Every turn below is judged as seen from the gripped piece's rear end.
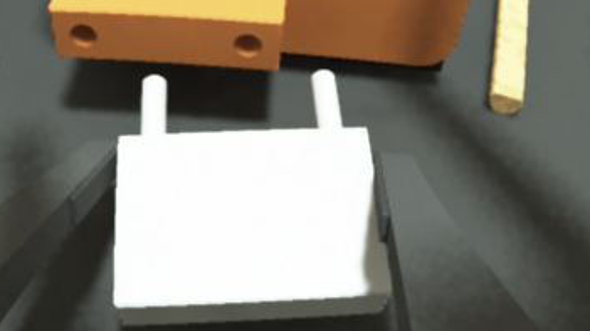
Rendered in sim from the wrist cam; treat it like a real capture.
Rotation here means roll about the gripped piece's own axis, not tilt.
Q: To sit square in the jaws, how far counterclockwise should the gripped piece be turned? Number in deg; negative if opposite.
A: 4.7
